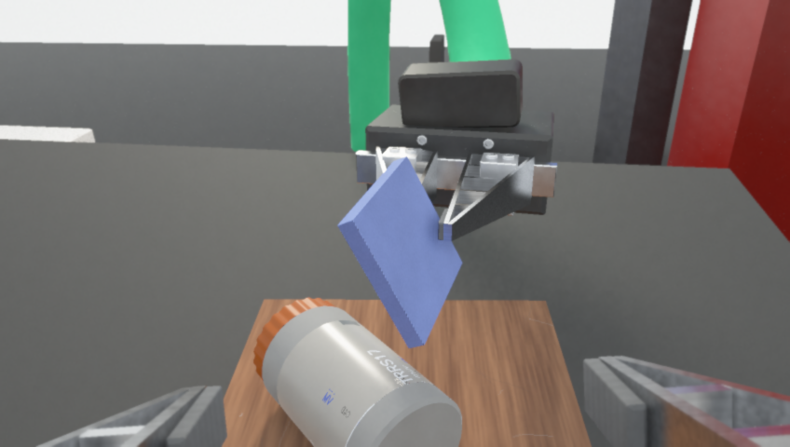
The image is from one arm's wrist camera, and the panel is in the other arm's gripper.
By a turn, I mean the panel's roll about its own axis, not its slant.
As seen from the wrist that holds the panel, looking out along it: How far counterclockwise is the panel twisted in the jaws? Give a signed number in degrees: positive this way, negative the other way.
-27
